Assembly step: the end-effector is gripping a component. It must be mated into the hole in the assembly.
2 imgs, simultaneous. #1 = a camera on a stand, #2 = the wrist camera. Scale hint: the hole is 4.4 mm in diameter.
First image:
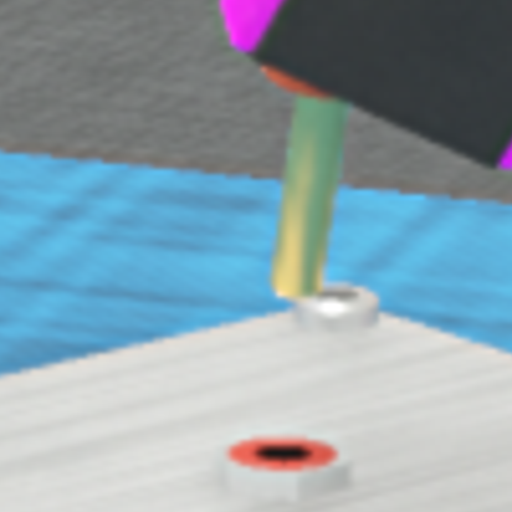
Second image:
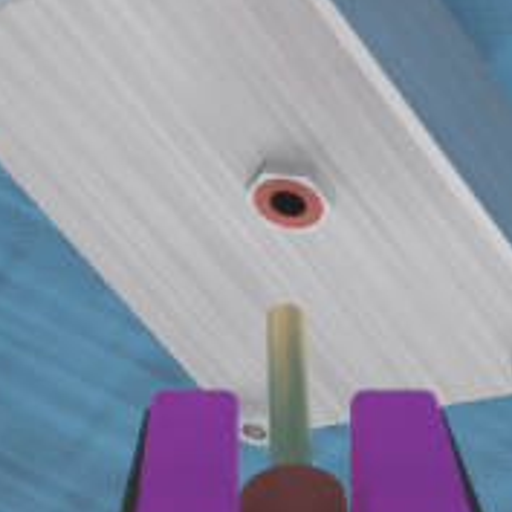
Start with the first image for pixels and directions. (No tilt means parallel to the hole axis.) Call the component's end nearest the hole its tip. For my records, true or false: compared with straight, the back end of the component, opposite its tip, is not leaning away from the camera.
True
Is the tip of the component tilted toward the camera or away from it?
away
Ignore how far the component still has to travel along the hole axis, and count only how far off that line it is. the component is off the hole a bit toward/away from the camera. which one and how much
toward, 1.9 mm
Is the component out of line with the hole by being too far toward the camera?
Yes
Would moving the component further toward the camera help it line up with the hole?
No
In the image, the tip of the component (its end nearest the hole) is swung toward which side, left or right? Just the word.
left
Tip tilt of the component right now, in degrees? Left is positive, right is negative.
+6°
